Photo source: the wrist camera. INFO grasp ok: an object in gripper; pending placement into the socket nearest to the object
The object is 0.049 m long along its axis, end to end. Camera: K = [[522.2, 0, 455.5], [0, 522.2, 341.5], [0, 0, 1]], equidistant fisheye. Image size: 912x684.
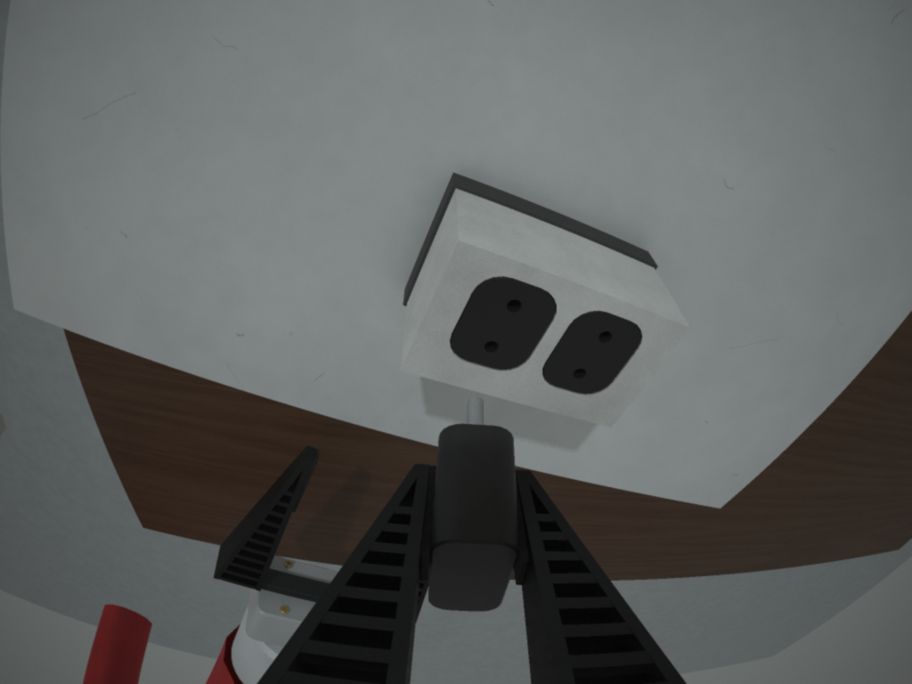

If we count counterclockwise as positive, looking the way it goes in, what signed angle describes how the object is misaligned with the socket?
18.5°

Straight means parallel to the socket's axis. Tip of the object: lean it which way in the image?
Left

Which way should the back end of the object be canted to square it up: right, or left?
It should be canted right.

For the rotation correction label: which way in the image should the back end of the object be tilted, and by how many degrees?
Right, 3.3°

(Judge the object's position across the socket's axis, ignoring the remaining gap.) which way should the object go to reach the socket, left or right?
right

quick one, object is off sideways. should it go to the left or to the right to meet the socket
to the right

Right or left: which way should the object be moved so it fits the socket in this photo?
right
